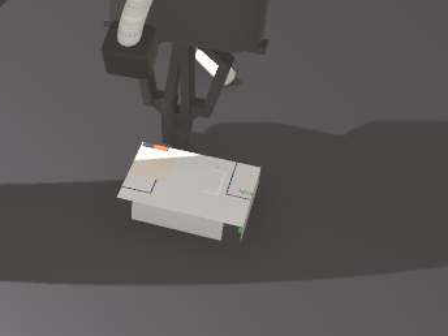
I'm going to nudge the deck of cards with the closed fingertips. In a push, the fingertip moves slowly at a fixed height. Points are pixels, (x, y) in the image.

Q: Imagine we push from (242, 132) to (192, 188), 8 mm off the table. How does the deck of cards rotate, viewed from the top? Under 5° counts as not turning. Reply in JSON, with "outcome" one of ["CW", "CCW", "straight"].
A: {"outcome": "straight"}
